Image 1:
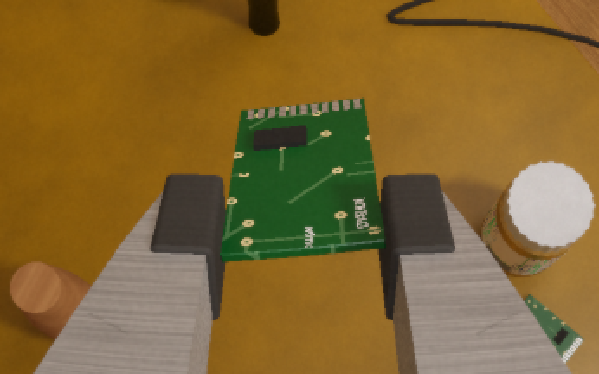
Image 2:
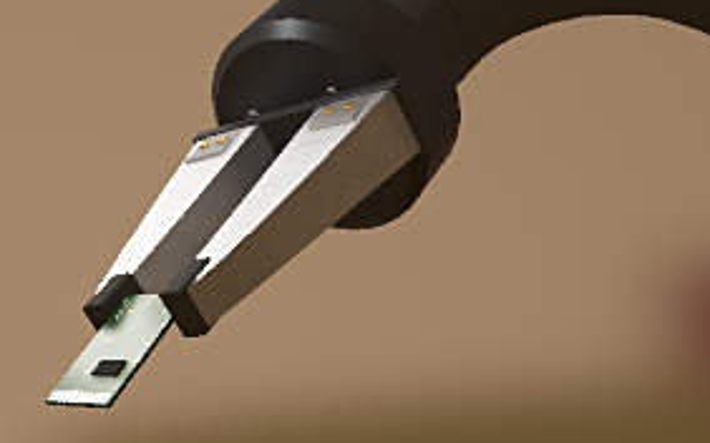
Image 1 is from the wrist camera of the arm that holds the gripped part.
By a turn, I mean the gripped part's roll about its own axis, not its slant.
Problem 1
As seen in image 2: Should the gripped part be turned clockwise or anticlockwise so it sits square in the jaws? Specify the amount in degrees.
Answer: anticlockwise, 7 degrees
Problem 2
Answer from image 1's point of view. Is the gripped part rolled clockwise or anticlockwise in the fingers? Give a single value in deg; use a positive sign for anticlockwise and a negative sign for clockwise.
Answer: 7
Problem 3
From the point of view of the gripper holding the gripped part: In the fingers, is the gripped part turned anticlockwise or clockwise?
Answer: anticlockwise
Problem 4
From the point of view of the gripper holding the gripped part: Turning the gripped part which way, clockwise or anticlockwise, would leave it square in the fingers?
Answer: clockwise
